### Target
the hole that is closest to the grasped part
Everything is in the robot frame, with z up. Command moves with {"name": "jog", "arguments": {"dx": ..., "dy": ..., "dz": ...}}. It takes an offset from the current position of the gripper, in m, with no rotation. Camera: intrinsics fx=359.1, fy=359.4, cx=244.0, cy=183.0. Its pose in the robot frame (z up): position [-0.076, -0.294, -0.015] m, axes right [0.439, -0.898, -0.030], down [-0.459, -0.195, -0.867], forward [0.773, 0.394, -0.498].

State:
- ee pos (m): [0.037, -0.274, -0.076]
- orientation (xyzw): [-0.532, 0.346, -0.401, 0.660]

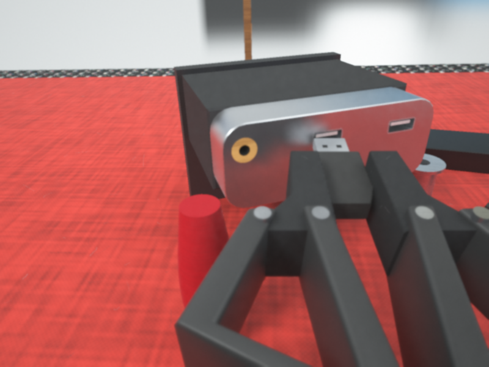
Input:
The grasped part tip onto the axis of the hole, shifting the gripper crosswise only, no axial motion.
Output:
{"name": "jog", "arguments": {"dx": 0.001, "dy": -0.001, "dz": 0.001}}
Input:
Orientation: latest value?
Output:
[-0.532, 0.346, -0.401, 0.660]
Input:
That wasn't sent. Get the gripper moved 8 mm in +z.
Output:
{"name": "jog", "arguments": {"dx": 0.000, "dy": 0.000, "dz": 0.008}}
